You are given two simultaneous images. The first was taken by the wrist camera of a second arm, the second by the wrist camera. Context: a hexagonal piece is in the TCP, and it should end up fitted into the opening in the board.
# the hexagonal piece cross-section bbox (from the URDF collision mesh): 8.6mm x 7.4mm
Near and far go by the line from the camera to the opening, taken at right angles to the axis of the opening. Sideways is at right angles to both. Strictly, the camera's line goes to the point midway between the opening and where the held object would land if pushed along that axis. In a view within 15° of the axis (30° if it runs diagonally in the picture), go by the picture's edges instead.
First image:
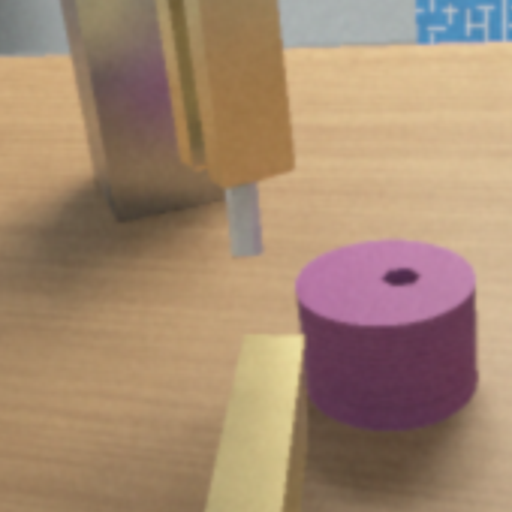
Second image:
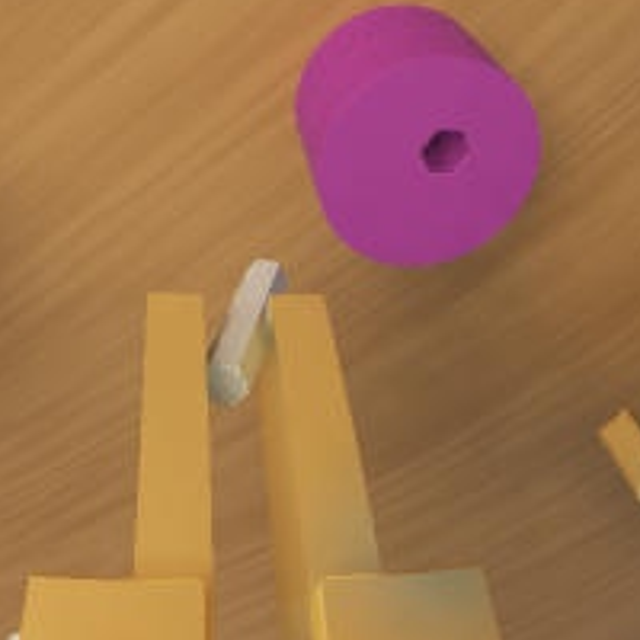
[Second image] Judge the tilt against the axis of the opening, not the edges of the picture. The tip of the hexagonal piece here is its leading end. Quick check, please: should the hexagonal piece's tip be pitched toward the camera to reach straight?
Yes
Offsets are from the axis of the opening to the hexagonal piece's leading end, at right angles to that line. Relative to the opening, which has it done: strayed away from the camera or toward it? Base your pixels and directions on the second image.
away
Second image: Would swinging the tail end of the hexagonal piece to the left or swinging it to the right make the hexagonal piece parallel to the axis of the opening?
right
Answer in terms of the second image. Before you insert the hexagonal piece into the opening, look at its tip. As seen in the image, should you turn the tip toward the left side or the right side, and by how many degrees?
The left side, 11 degrees
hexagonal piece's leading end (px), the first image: x=247, y=255
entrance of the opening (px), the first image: x=400, y=276
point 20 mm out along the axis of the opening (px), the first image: x=396, y=202
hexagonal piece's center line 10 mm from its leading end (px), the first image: x=244, y=217
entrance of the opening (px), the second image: x=446, y=152
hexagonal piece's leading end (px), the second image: x=266, y=277
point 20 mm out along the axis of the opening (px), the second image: x=482, y=212
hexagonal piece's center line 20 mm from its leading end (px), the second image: x=245, y=329
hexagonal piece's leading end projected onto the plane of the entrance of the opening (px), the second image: x=265, y=269
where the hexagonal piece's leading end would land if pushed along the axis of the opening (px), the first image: x=248, y=263
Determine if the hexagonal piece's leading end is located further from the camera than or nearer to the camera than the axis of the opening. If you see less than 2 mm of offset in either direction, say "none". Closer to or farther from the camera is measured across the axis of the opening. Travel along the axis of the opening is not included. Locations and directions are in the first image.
further
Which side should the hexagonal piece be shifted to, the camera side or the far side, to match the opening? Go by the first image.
The camera side, 15.3 mm.
